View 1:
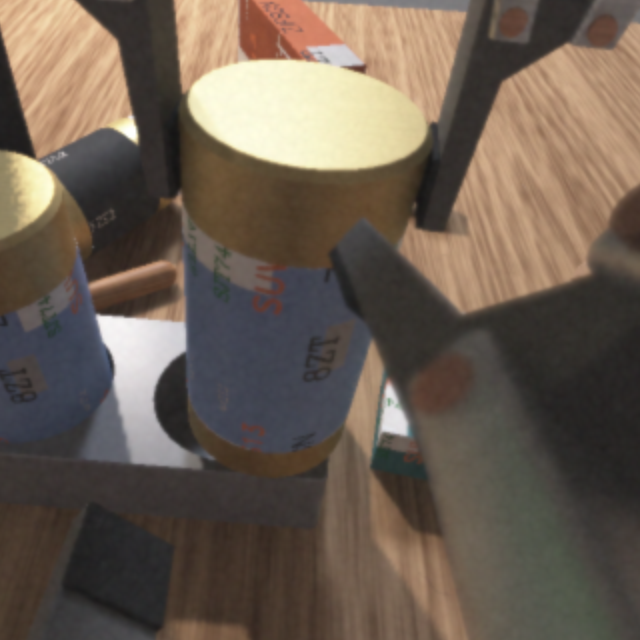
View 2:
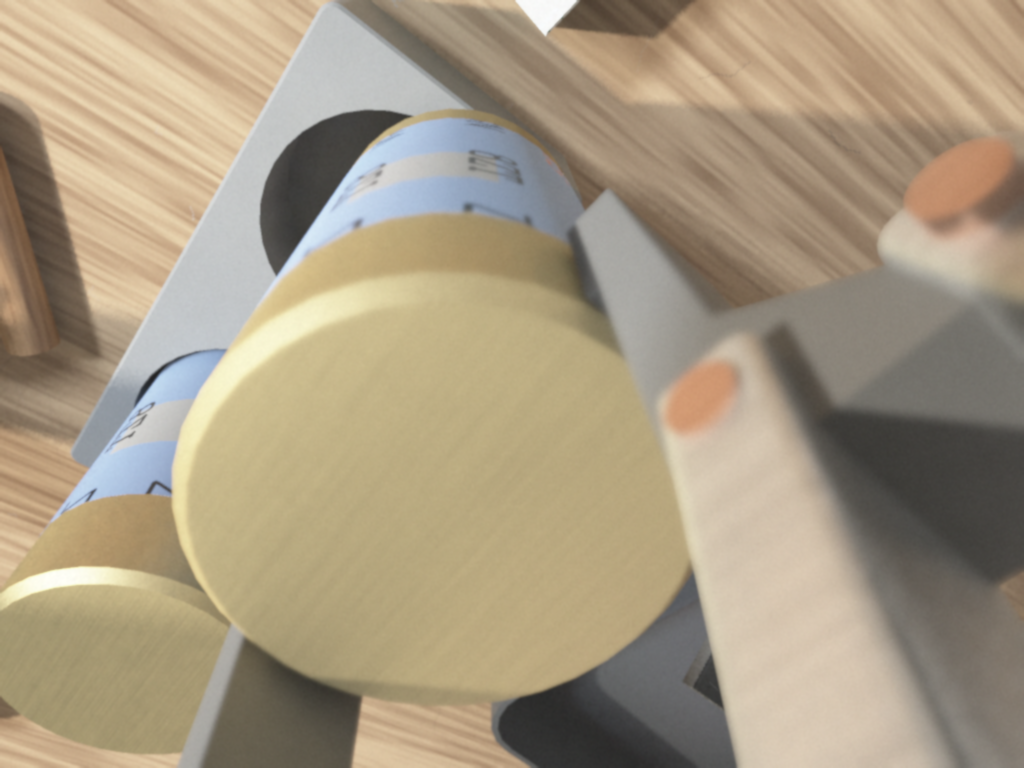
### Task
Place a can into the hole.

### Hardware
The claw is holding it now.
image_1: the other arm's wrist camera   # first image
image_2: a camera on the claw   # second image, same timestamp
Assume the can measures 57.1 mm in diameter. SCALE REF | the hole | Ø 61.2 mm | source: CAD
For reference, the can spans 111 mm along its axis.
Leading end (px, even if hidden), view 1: (266, 413)
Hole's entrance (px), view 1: (232, 394)
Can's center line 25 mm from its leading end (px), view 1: (273, 368)
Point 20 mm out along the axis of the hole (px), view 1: (231, 360)
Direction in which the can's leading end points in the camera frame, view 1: [-0.10, 0.65, 0.75]
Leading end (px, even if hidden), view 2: (459, 232)
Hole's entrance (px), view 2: (383, 236)
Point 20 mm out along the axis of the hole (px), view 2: (373, 266)
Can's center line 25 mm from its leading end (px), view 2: (458, 266)
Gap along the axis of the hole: 7 mm
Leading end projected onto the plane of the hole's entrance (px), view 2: (459, 222)
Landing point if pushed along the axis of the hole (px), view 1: (266, 424)
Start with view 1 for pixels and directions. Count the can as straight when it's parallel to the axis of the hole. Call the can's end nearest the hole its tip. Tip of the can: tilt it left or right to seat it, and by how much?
Right by 3°
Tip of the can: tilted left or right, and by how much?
Left by 3°
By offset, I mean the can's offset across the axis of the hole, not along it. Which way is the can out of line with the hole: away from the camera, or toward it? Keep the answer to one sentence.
It is out of line toward the camera.
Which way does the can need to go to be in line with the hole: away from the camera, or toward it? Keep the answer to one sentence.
It needs to go away from the camera.
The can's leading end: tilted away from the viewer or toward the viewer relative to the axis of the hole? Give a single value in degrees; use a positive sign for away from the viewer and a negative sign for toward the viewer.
-1
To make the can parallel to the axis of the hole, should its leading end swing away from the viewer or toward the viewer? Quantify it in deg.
1° away
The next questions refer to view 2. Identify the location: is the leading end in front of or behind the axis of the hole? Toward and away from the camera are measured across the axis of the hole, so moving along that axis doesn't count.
In front
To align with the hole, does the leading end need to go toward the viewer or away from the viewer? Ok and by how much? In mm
8 mm away
